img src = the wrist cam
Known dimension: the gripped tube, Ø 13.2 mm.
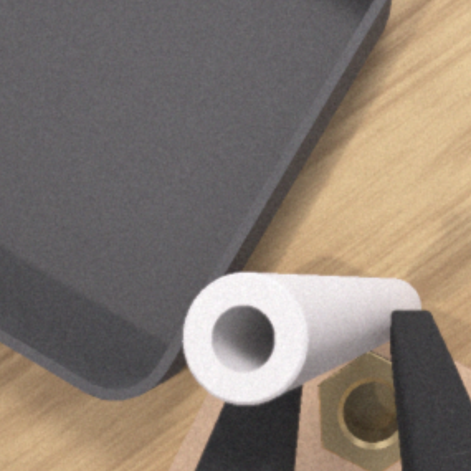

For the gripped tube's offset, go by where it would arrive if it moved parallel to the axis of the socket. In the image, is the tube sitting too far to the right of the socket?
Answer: Yes

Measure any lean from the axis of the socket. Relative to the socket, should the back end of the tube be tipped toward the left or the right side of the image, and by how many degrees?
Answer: Toward the right side, 12 degrees

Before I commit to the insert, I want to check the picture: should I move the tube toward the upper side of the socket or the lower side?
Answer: Move it toward the lower side in the picture.
